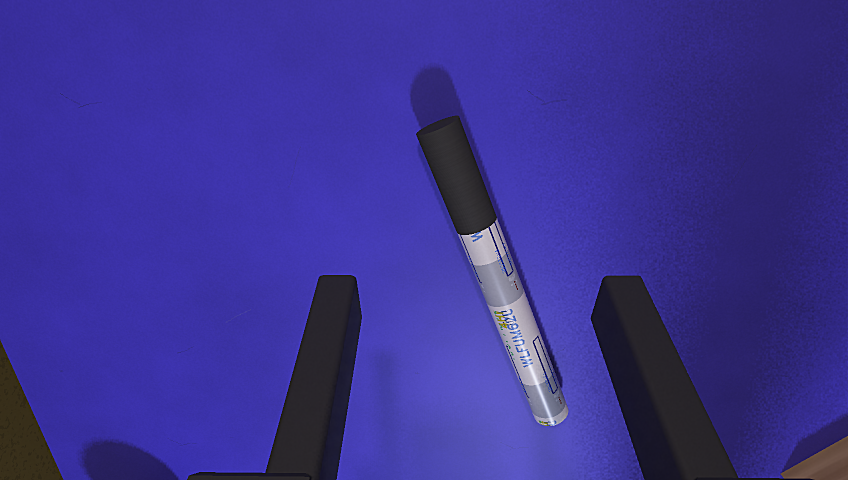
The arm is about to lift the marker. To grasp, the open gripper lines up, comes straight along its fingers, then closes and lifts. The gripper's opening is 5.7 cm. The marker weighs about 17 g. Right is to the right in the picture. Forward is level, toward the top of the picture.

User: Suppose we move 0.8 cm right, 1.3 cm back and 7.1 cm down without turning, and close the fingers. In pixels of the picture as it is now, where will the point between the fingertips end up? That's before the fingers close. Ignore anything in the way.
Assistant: (480, 230)

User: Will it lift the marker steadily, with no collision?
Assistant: Yes
